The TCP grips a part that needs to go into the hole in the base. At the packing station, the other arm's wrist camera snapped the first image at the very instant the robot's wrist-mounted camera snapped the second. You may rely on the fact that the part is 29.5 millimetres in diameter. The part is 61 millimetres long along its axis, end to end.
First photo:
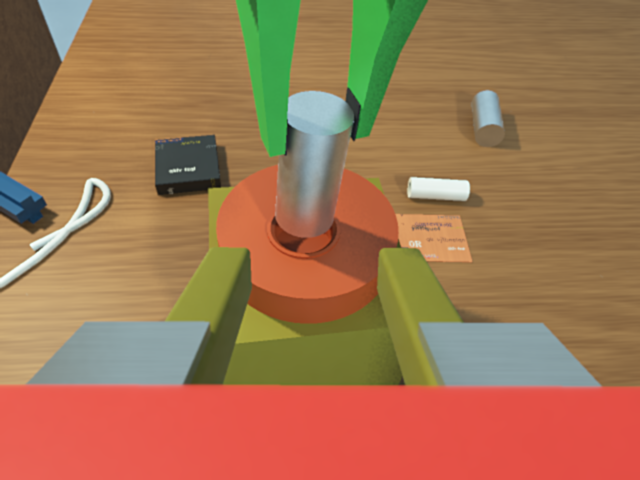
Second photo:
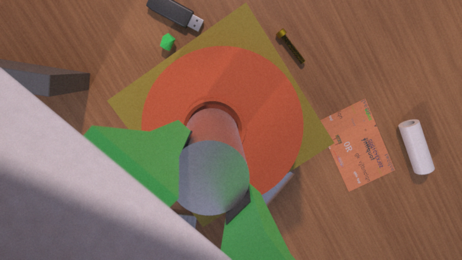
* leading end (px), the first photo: (304, 215)
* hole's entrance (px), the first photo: (303, 227)
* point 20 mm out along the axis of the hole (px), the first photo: (305, 200)
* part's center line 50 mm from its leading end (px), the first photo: (315, 135)
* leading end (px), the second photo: (211, 134)
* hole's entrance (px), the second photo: (212, 130)
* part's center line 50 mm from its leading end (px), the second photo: (210, 167)
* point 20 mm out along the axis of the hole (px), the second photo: (211, 138)
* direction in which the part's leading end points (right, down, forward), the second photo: [-0.05, -0.24, 0.97]
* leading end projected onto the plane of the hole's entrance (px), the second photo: (212, 130)
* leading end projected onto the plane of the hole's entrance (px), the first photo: (303, 228)
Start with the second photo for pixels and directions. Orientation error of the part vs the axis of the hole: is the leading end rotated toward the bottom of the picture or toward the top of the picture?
up
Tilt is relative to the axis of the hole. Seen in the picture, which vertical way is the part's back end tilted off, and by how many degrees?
Down, 3°
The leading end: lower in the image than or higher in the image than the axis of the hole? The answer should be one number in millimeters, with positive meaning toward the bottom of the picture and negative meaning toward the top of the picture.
0.1
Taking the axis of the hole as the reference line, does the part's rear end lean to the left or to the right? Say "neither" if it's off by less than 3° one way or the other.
neither
